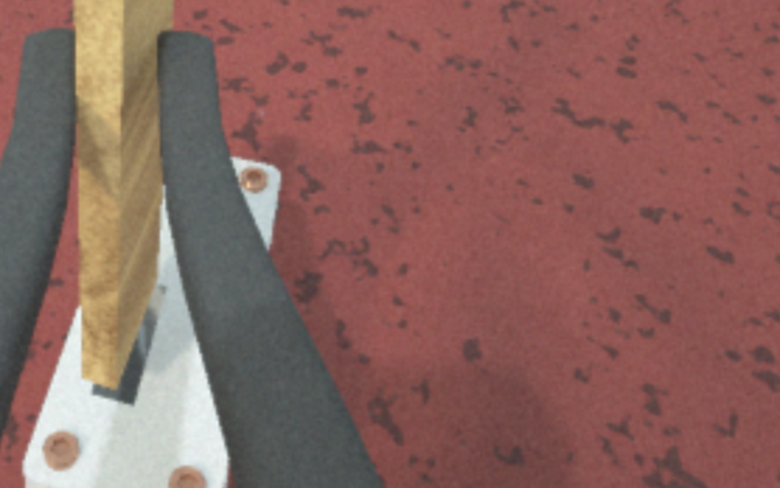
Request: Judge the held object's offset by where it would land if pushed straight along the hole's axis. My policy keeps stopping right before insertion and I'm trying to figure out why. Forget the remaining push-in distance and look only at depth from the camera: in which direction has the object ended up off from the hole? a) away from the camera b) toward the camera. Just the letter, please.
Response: b
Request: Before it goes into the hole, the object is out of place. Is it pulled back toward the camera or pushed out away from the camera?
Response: Pulled back
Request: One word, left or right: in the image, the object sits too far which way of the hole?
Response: left
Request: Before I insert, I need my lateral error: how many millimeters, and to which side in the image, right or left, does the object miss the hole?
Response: 2 mm, left
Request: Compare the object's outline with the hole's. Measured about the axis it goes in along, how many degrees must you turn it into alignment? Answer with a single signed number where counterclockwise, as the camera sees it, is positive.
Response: +4 degrees
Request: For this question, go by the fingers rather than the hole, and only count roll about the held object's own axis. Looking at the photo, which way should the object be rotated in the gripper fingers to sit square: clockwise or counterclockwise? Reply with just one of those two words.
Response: counterclockwise
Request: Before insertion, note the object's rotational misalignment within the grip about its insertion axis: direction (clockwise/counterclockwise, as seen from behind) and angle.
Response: Clockwise, 19°
